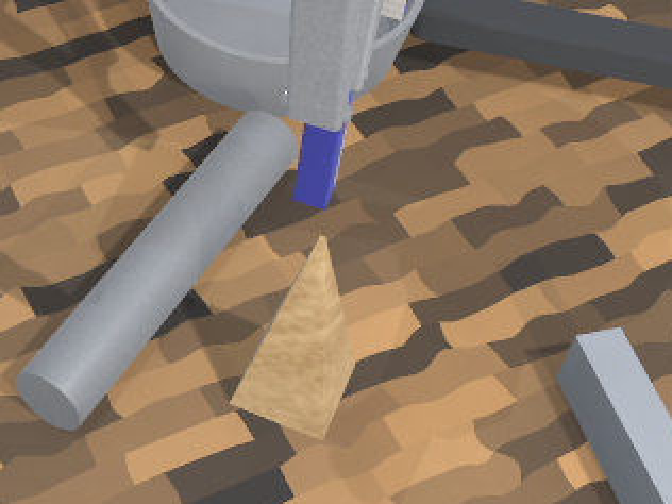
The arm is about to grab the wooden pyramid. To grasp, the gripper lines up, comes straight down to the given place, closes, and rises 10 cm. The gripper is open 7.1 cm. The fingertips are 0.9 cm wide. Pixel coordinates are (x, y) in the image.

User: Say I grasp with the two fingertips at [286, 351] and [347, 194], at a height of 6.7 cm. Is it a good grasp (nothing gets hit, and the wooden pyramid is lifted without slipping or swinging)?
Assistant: Yes
